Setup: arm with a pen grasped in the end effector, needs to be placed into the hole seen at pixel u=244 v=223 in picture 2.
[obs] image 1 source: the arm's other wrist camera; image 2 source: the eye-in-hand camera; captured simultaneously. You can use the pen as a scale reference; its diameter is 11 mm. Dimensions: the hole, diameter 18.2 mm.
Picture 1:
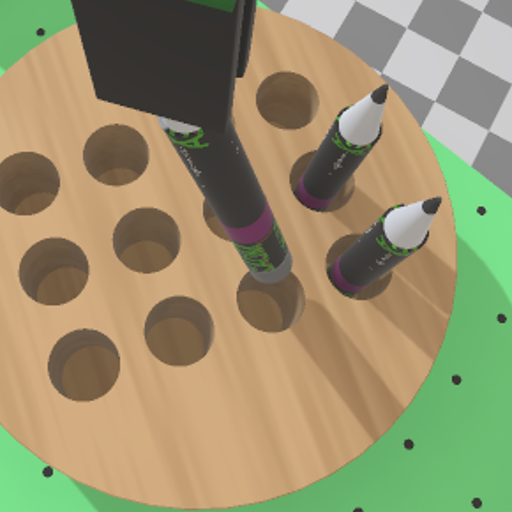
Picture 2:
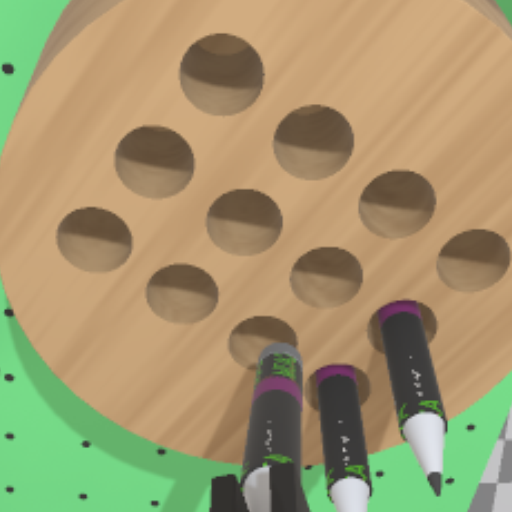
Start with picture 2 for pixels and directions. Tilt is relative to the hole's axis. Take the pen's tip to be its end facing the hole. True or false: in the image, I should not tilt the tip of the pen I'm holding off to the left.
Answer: False

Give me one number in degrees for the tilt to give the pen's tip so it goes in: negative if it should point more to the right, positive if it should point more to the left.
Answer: +3°

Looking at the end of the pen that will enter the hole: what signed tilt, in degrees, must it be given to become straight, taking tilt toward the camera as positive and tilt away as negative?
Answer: 20°

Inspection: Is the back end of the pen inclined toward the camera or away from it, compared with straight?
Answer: The back end is inclined 20° toward the camera.

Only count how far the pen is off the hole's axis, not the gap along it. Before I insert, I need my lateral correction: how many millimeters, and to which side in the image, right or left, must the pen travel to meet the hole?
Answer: 7 mm, left

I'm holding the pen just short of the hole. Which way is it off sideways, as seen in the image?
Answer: Right.

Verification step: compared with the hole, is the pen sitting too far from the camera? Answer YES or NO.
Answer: YES
